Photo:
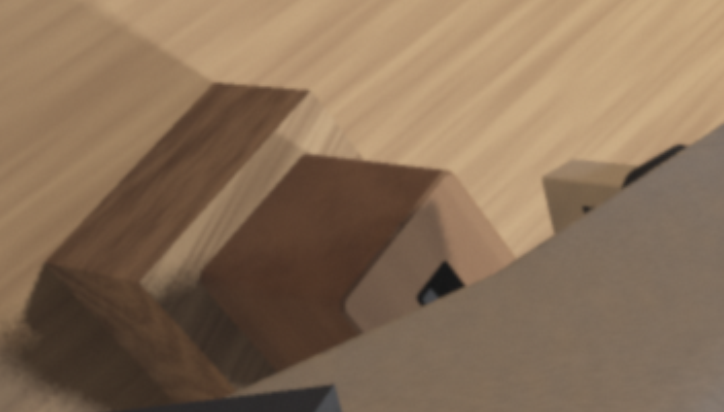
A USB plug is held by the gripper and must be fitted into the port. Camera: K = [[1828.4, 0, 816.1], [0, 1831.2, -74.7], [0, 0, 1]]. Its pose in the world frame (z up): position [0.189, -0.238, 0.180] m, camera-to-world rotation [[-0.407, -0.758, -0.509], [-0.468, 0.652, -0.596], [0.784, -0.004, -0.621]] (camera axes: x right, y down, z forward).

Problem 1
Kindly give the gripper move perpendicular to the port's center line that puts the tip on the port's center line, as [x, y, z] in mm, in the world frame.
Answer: [-9.3, 5.9, 0.0]
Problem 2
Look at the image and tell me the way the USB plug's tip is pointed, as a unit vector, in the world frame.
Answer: [0.00, 0.01, -1.00]
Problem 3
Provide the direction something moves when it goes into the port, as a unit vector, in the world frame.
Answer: [0.00, 0.00, -1.00]
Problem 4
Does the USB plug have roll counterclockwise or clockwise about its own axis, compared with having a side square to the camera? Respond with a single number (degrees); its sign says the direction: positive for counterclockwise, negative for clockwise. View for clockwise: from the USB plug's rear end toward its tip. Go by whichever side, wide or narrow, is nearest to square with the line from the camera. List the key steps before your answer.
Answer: Across its tip, its midline runs from (556, 167) to (583, 287)
Square to the camera, that would run from (579, 162) to (560, 293)
So it's rolled about 29° counterclockwise
Final answer: 29
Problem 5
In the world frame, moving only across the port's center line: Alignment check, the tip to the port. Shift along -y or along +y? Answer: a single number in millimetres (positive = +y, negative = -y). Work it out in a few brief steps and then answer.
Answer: Move toward the bottom of the picture ≈ 10.1 mm, along [-0.56, 0.83, 0.00]
Move to the far side ≈ 4.4 mm, along [-0.83, -0.56, 0.00]
y: 10.1 × 0.83 + 4.4 × -0.56 = 5.9 mm
Final answer: 5.9
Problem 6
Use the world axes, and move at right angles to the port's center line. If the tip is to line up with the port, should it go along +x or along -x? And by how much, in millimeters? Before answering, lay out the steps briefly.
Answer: Move toward the bottom of the picture ≈ 10.1 mm, along [-0.56, 0.83, 0.00]
Move to the far side ≈ 4.4 mm, along [-0.83, -0.56, 0.00]
x: 10.1 × -0.56 + 4.4 × -0.83 = -9.3 mm
Final answer: -x, 9.3 mm
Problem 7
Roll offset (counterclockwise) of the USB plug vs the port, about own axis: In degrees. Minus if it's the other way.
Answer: -24
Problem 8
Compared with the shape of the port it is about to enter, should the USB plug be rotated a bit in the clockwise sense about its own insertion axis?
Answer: No
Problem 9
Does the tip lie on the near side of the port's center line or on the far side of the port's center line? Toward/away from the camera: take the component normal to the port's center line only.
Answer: near side
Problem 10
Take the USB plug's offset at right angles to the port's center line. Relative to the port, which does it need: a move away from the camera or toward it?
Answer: away
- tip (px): (570, 227)
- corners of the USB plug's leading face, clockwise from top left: (538, 176), (573, 157), (600, 276), (566, 298)
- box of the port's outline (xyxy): [414, 258, 508, 380]
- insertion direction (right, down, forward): [-0.78, 0.00, 0.62]
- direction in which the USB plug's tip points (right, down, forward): [-0.79, 0.01, 0.61]
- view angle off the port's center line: 42°
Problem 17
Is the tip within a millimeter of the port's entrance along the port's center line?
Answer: no
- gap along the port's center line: 16.8 mm
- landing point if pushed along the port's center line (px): (449, 210)
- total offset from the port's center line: 11.0 mm
